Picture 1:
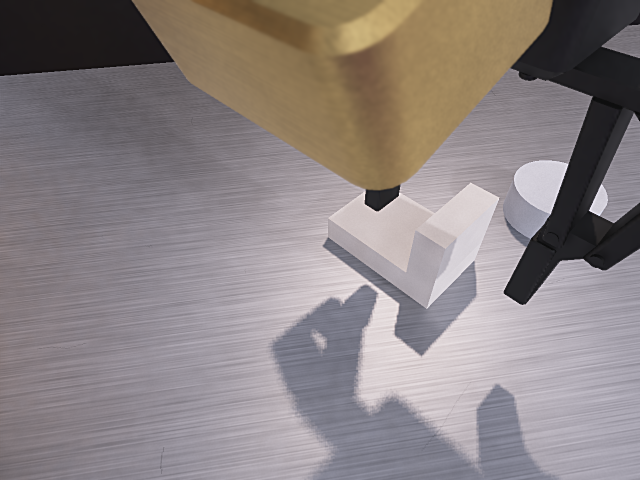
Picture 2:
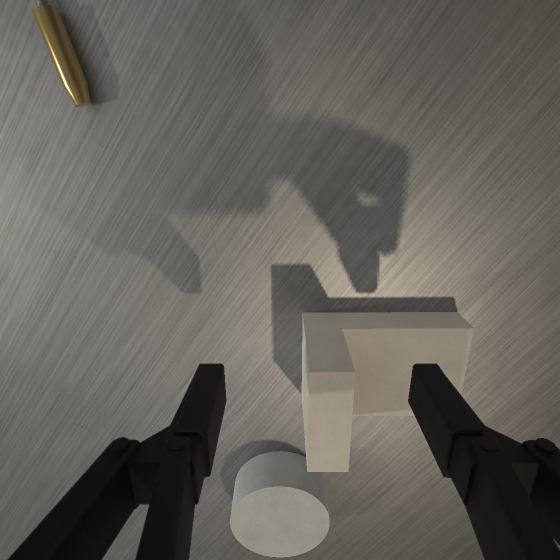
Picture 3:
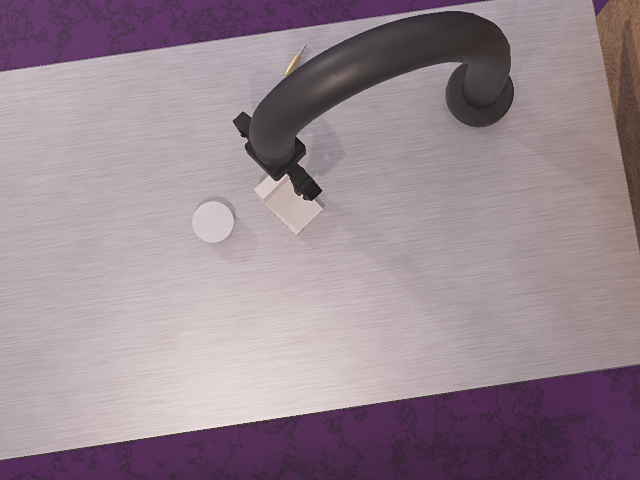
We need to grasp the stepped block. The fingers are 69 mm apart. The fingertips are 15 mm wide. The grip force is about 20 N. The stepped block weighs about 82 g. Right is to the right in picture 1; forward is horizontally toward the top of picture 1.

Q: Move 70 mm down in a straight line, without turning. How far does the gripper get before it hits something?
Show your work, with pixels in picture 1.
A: Path of the gripper's tip: (445, 239) to (421, 318)
Height above the table: 51 mm to -19 mm
After 34 mm, a finger hits the stepped block at (390, 238).
Answer: About 34 mm
